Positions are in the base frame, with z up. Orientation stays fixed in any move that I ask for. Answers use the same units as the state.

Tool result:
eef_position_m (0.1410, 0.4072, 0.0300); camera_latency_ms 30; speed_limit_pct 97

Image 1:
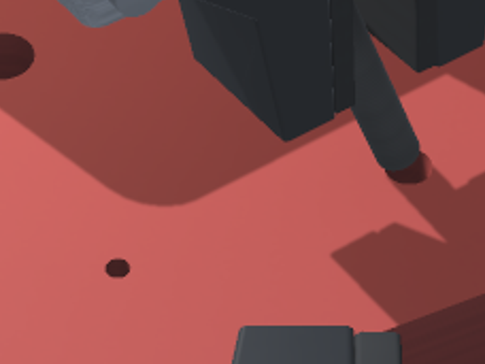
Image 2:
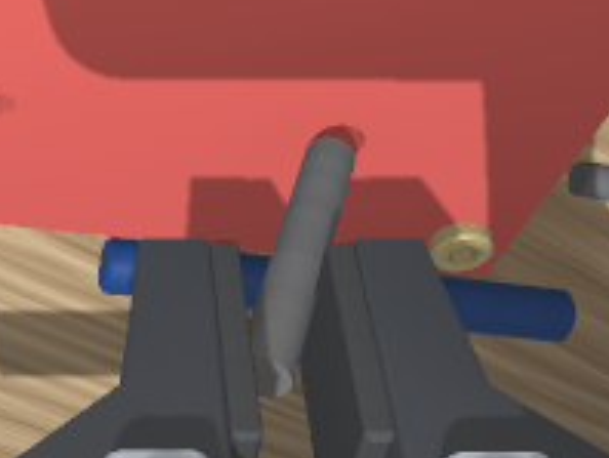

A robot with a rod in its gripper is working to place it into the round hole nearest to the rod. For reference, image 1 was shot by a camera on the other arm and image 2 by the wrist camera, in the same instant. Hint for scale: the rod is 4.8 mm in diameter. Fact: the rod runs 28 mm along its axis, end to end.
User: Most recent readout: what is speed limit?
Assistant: 97%
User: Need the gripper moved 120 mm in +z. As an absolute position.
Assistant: (0.1410, 0.4072, 0.1500)
